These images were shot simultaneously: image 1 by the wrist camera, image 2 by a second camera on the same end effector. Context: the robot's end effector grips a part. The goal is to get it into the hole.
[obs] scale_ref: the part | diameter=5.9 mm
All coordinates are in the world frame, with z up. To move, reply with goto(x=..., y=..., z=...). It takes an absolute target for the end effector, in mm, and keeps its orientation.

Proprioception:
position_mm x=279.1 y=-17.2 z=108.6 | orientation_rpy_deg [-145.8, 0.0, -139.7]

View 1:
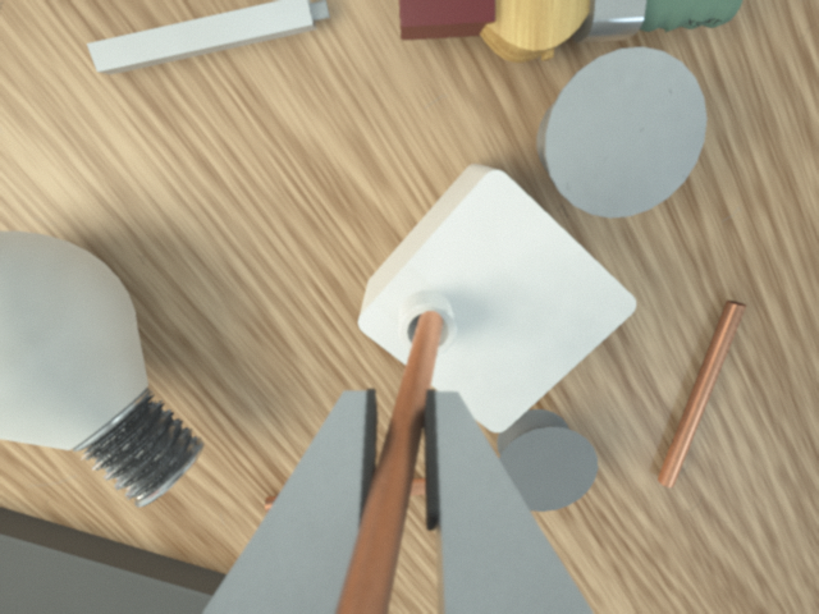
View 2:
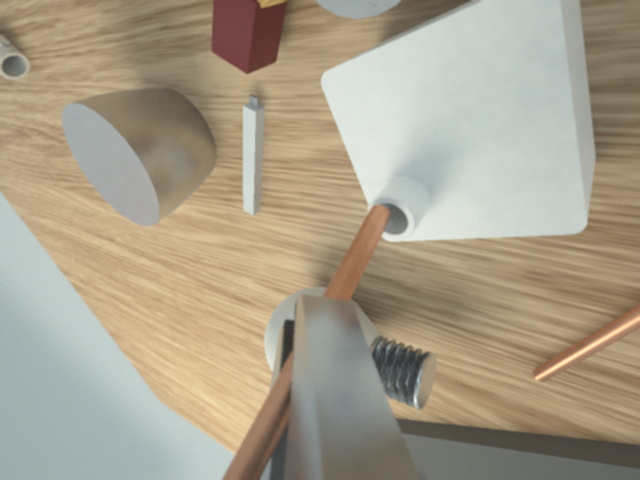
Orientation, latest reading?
[-145.8, 0.0, -139.7]
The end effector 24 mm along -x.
goto(x=255.1, y=-17.2, z=108.6)
